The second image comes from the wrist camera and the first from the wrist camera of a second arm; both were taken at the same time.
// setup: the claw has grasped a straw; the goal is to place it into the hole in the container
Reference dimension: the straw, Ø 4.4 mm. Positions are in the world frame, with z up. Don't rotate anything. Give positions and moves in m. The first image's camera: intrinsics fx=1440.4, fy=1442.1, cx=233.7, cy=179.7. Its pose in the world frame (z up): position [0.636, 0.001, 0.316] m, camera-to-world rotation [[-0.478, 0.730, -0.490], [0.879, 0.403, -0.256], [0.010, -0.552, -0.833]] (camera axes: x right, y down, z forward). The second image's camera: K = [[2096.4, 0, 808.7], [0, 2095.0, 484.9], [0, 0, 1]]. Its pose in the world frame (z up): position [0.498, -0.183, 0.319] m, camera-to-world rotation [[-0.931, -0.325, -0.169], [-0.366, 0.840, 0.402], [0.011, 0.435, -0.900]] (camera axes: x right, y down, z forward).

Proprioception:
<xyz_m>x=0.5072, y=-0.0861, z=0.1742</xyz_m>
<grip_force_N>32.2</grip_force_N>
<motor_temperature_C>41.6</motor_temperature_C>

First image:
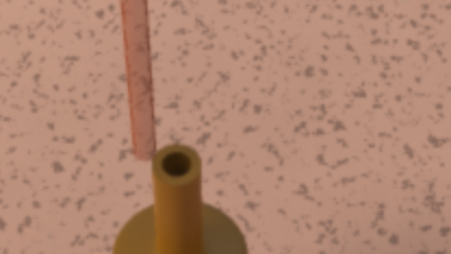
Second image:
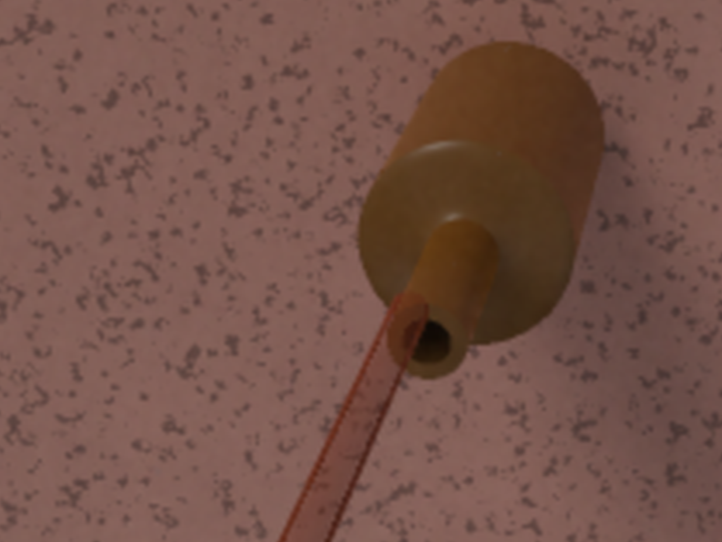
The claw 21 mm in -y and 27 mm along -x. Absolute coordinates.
x=0.4802, y=-0.1071, z=0.1742
